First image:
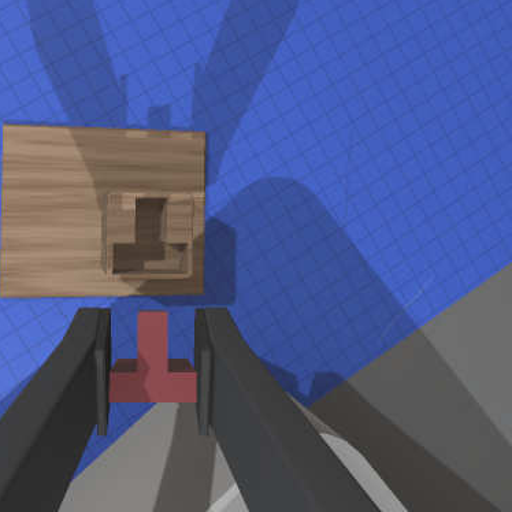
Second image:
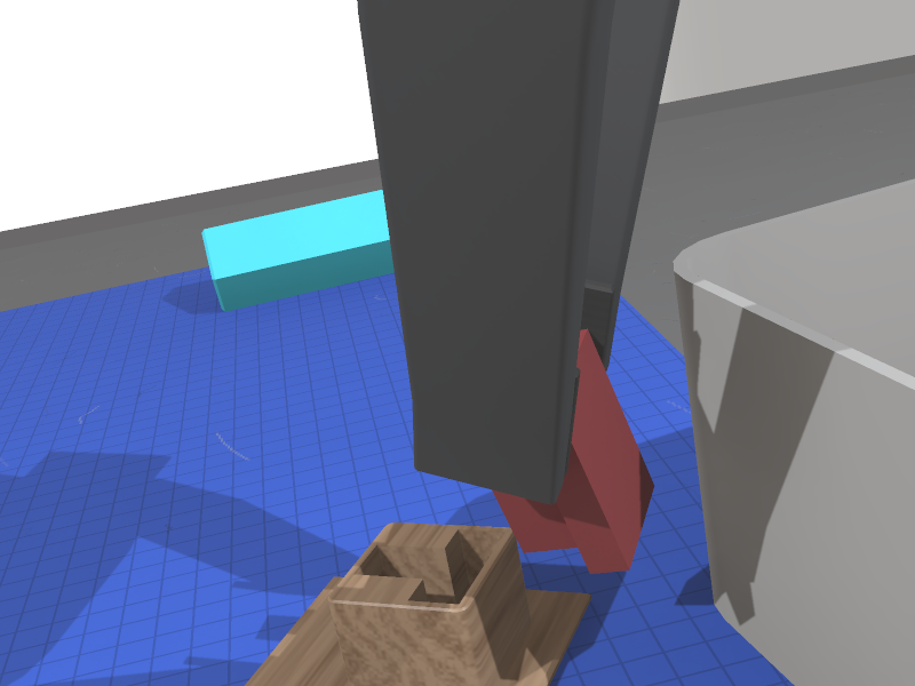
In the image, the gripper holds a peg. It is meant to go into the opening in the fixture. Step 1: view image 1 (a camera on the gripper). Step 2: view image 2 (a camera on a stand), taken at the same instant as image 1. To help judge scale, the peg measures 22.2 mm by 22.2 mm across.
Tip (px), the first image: (152, 345)
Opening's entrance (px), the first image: (151, 235)
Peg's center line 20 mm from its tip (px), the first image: (152, 351)
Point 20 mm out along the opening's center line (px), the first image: (163, 240)
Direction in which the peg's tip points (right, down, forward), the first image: [0.00, 0.20, 0.98]
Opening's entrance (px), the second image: (423, 562)
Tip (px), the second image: (584, 532)
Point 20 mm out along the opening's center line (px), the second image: (403, 471)
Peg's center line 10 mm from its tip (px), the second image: (564, 489)
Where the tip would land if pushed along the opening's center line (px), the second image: (591, 574)
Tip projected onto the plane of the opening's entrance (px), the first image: (147, 339)
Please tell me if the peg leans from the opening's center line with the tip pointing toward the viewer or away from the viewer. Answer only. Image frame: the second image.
Away
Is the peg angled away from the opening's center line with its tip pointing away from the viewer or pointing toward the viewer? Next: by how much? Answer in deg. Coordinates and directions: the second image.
5.1° away
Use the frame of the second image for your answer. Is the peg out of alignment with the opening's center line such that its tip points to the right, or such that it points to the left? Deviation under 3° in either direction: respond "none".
Right
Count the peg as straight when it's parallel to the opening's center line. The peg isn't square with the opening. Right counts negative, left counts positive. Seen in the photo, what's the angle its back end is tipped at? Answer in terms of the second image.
13.6°
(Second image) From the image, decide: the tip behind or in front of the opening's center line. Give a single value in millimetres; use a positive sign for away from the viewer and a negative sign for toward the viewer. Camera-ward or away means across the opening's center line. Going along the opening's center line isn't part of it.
-15
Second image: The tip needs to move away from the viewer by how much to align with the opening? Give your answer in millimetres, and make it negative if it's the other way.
15
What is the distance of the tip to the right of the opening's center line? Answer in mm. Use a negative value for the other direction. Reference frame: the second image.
30
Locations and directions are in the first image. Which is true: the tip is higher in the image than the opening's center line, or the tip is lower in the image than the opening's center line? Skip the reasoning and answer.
Lower
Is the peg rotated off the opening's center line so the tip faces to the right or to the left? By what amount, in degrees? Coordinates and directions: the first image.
10.2° right
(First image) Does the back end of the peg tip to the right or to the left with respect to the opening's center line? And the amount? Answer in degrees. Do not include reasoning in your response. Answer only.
10.2° left
